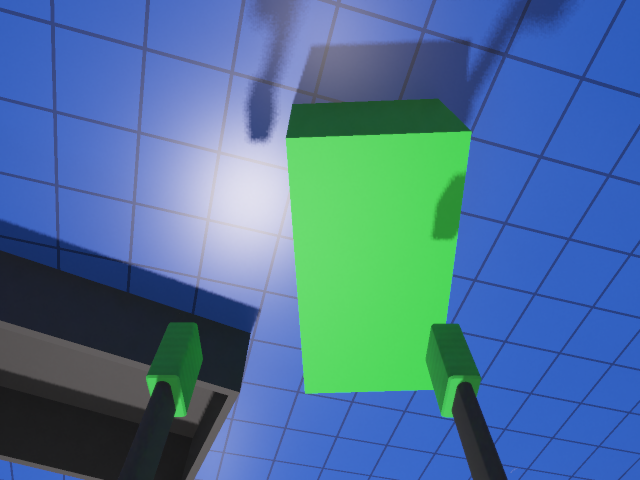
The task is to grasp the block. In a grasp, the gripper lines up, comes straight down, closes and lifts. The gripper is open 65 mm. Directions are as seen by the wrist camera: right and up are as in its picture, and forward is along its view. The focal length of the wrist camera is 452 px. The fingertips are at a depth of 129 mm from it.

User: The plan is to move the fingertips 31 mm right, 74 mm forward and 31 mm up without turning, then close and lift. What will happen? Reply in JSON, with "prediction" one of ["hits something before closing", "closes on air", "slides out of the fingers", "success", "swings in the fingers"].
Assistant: {"prediction": "hits something before closing"}

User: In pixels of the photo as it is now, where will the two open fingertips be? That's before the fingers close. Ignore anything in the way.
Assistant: (314, 235) and (458, 236)

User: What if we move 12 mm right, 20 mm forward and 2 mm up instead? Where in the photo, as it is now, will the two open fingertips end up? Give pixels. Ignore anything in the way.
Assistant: (253, 320) and (449, 321)

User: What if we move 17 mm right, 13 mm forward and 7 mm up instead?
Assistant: (265, 309) and (472, 310)

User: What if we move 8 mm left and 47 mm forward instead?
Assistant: (213, 314) and (379, 315)

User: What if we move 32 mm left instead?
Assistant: (89, 341) and (317, 342)
